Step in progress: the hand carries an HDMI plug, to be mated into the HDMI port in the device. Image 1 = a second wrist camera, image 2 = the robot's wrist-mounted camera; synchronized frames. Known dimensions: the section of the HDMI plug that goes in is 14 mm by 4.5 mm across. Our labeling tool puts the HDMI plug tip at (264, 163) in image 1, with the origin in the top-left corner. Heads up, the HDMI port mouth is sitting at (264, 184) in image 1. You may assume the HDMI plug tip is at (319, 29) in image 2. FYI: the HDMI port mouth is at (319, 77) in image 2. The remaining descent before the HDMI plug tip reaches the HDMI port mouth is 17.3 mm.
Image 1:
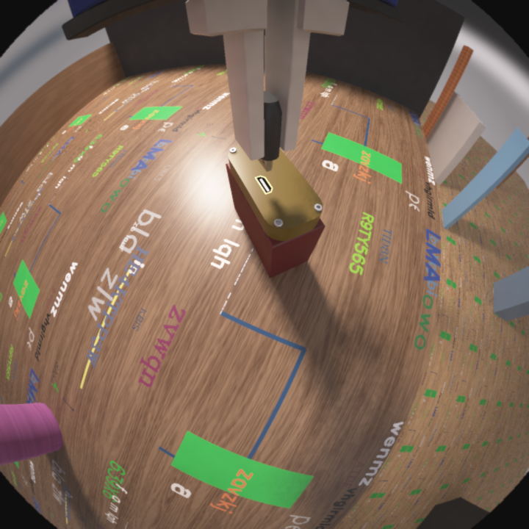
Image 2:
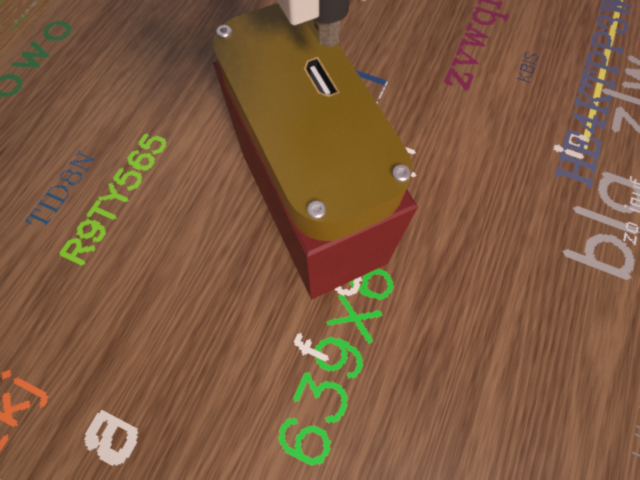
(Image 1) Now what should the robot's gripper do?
It's lined up and straight, so guide it straight in.

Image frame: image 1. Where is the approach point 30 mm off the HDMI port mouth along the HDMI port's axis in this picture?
(264, 145)

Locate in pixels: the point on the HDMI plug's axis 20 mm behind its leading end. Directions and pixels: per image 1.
(264, 133)

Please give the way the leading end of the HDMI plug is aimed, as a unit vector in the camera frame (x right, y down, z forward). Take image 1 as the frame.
[0.00, 0.35, 0.94]

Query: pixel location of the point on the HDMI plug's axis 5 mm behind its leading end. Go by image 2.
(319, 12)

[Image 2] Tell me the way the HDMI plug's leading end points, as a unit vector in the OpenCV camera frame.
[0.00, 0.35, 0.94]

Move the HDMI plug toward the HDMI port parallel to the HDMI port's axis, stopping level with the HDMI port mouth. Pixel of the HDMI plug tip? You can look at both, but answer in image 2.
(319, 77)

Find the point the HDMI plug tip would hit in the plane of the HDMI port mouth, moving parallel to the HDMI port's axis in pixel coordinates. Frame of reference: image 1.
(264, 184)
